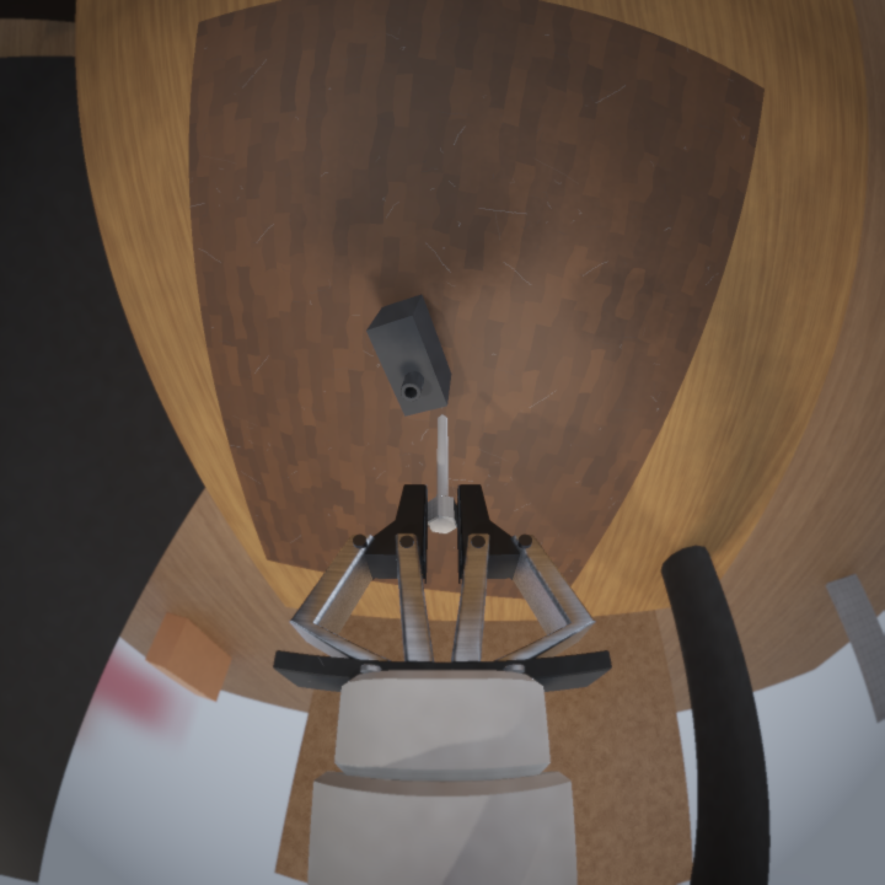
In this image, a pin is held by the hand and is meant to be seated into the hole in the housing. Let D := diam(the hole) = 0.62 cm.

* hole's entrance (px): (410, 392)
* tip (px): (442, 415)
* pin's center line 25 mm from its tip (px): (442, 452)
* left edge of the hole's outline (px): (404, 391)
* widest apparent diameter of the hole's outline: 13 px
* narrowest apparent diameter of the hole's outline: 11 px
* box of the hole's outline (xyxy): [404, 387, 416, 398]
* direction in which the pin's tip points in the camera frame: [0.00, -0.68, 0.74]
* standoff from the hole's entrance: 7.8 mm
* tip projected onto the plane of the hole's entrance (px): (443, 407)
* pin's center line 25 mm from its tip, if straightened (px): (437, 448)
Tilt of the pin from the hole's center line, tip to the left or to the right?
left
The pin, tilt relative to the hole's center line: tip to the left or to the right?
left
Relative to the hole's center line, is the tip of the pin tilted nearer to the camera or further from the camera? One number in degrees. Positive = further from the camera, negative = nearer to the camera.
-4
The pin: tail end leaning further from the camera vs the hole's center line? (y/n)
yes
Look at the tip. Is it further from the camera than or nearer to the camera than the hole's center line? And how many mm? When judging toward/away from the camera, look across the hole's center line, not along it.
4.1 mm further
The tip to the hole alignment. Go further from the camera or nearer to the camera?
nearer
